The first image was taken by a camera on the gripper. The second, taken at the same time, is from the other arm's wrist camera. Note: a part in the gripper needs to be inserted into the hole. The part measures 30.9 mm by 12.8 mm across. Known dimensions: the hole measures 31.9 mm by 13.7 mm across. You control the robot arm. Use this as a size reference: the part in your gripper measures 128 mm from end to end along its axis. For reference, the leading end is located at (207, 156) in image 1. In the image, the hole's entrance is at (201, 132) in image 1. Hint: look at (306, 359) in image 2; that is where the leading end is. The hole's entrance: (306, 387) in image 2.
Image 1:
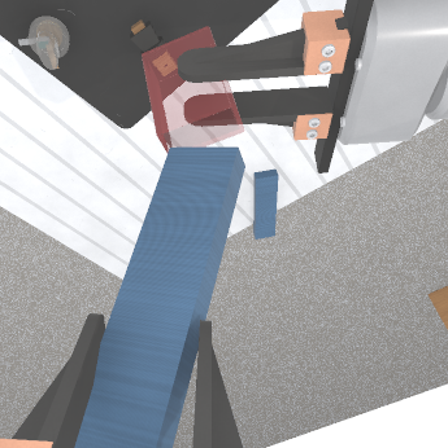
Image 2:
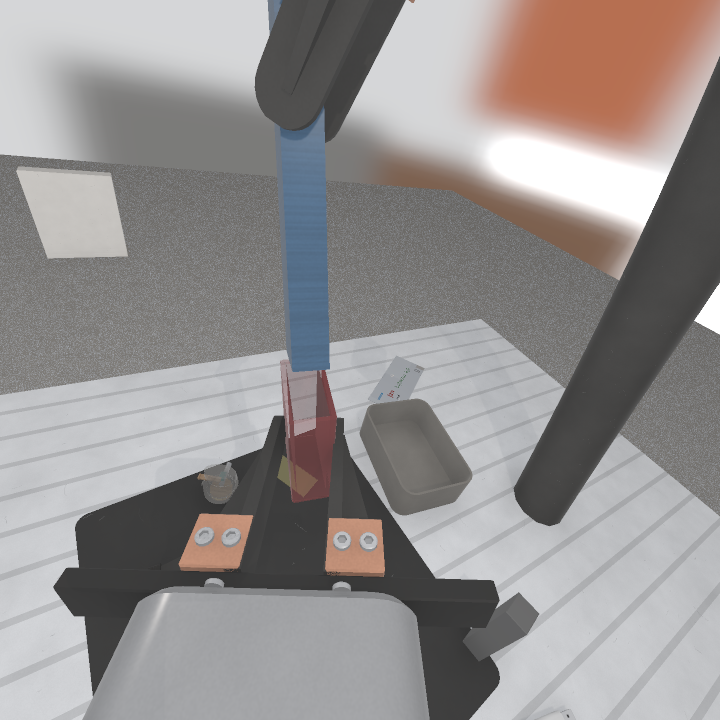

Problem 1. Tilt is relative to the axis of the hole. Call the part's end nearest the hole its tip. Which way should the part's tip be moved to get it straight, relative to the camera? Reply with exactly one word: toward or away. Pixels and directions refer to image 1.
away

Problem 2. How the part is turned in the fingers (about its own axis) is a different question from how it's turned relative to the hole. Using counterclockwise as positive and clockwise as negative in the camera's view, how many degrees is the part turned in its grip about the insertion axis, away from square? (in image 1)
+20°

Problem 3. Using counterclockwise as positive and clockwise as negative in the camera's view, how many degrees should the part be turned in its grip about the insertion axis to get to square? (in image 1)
-20°

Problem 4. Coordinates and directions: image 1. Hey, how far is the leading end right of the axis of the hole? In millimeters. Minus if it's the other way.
0

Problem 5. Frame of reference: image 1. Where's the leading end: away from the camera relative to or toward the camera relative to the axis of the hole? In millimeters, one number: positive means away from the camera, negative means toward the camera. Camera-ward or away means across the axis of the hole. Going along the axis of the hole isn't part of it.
0

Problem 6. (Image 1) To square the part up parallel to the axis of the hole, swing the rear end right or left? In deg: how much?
26° right

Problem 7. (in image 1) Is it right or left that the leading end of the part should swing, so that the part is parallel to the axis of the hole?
Left
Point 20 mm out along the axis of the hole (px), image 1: (210, 165)
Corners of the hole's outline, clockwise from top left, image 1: (162, 135), (231, 108), (238, 130), (173, 154)
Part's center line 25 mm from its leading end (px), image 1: (192, 205)
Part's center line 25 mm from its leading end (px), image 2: (303, 292)
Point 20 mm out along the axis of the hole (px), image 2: (306, 349)
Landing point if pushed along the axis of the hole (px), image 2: (306, 387)
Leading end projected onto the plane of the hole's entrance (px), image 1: (201, 132)
